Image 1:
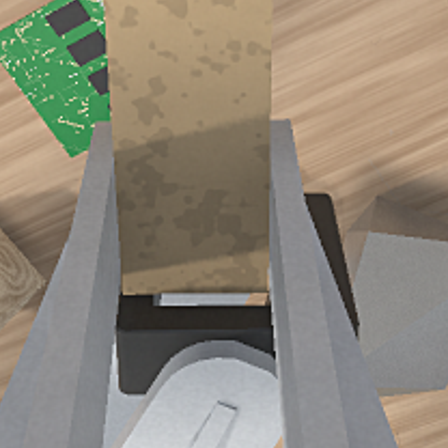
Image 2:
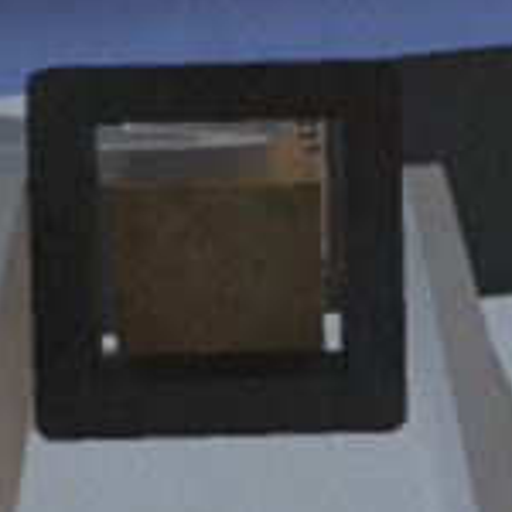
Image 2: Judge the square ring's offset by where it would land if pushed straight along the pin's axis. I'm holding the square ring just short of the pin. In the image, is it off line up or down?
up
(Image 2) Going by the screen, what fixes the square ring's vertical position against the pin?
Bring it lower
